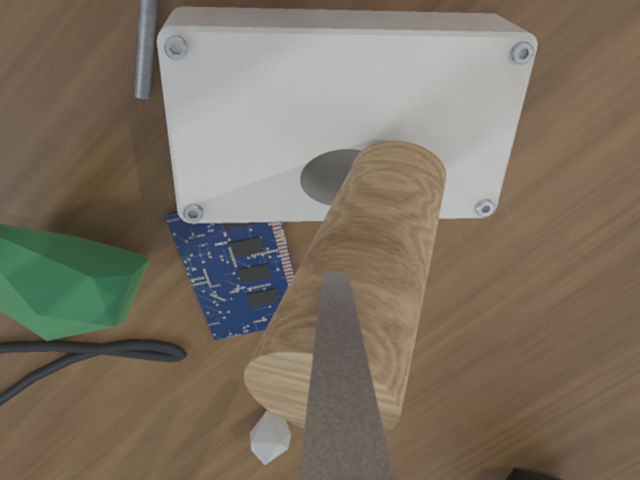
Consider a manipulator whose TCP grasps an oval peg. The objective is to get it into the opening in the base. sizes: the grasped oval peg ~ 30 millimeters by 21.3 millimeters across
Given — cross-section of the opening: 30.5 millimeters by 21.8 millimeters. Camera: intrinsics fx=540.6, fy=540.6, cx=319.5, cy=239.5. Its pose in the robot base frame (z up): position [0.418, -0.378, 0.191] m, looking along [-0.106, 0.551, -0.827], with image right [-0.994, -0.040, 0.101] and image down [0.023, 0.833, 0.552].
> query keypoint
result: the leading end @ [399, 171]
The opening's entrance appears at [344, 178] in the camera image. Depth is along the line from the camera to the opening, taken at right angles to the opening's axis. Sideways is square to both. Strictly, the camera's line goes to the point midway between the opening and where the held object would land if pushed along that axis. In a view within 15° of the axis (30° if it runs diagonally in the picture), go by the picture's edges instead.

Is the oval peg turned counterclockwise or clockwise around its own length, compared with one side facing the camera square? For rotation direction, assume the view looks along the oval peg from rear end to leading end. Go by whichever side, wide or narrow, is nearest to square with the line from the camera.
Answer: Counterclockwise
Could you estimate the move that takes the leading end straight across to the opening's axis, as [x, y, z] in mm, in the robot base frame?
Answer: [16.5, 6.2, 0.0]
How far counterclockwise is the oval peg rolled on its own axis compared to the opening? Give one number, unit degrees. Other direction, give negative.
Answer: 0.0
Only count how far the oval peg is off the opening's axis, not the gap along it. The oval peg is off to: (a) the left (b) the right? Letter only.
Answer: b
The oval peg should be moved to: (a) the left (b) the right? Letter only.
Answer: a
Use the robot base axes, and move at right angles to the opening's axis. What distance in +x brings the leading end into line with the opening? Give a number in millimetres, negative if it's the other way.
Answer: 16
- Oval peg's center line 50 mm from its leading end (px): [368, 259]
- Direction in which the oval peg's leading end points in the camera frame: [0.27, -0.54, 0.80]
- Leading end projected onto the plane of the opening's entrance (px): [394, 161]
